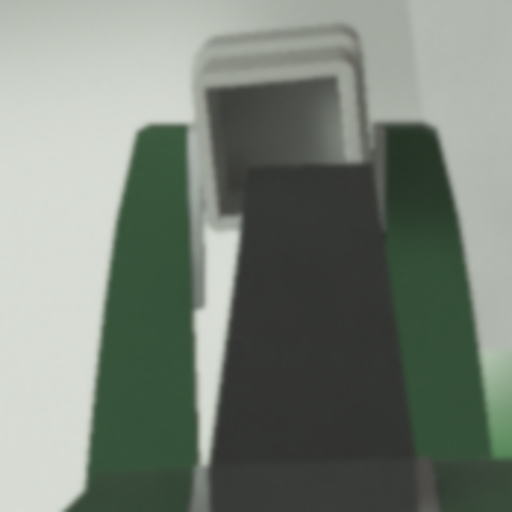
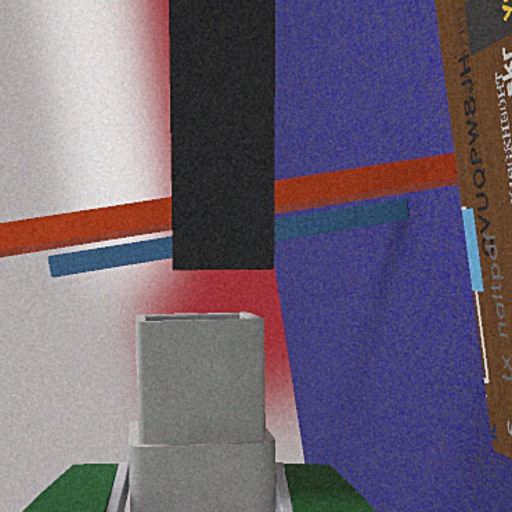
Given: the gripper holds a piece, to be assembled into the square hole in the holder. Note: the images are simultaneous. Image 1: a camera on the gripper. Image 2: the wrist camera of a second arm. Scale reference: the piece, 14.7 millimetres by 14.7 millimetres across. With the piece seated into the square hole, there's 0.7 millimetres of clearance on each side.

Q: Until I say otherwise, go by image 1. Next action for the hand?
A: Tilt the piece's tail end 4° up in the image, pivoting on its tip. Twist it 3° counterclockwise, as seen from its tail end. Move the piece 4.1 mm left and 8.0 mm up in the image. Then slide it straight in.

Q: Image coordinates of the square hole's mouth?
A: (279, 147)

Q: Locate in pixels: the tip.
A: (312, 224)

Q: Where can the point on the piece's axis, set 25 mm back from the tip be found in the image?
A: (313, 288)

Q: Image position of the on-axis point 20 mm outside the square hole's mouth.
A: (274, 175)

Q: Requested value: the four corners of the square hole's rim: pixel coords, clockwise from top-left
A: (206, 88), (339, 76), (351, 205), (220, 217)

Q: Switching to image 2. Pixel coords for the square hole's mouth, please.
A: (196, 316)

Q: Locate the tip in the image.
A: (221, 266)

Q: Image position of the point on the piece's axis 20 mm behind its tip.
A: (220, 132)

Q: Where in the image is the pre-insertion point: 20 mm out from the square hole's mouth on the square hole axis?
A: (194, 193)

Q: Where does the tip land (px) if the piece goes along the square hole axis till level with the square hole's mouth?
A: (222, 319)

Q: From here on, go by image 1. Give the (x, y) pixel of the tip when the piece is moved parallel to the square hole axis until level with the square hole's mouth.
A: (313, 211)

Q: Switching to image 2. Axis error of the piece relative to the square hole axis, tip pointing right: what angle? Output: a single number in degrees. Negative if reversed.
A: -1
